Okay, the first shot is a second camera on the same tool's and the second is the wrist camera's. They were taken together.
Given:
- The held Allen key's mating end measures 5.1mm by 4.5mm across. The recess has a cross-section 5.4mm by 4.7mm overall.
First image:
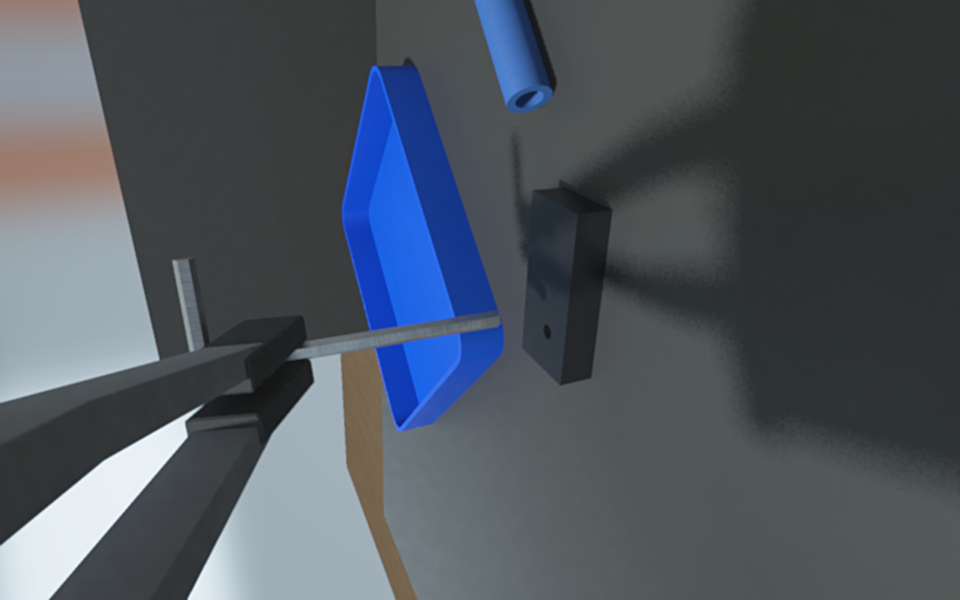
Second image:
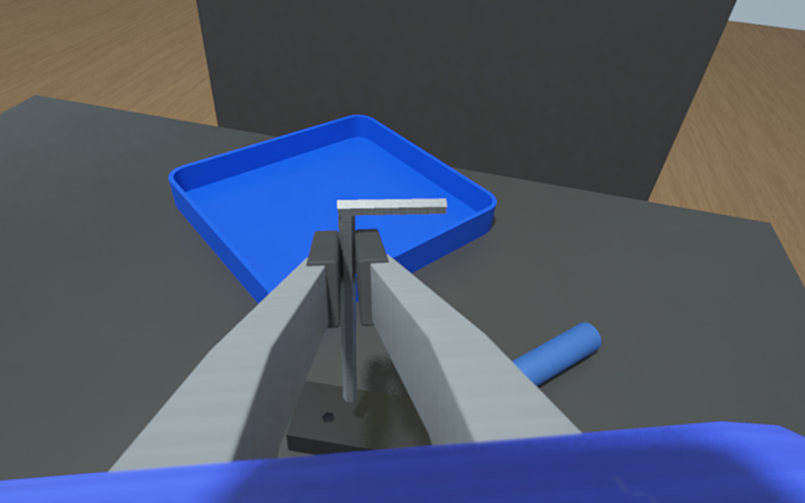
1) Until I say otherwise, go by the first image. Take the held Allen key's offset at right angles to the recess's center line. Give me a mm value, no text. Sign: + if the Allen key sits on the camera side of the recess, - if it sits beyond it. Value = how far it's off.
6.5
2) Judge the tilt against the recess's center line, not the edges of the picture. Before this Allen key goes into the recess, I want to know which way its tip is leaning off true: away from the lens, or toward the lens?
Toward the lens
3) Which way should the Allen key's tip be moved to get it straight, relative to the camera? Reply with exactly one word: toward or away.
away
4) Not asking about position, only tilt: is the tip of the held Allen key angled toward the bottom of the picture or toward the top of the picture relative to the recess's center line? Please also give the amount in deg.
Down, 1°
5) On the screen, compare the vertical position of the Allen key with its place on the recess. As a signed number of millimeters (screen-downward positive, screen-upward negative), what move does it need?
+6.9 mm
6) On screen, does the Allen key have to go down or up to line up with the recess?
Down
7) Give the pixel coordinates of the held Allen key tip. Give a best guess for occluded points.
x=497, y=318
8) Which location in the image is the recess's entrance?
x=547, y=331
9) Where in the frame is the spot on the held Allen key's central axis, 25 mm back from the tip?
x=417, y=332
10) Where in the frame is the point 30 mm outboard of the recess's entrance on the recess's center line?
x=461, y=348
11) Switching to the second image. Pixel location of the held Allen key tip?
x=349, y=397
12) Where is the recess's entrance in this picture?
x=328, y=417
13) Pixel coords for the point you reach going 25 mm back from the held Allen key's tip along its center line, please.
x=349, y=350
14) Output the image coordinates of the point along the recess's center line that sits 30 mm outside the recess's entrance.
x=326, y=371
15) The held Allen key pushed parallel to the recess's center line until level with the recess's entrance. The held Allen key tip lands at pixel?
x=349, y=425
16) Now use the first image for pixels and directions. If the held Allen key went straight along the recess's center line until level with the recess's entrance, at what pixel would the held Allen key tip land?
x=552, y=308
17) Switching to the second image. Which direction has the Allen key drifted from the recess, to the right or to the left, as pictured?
It has drifted to the right.
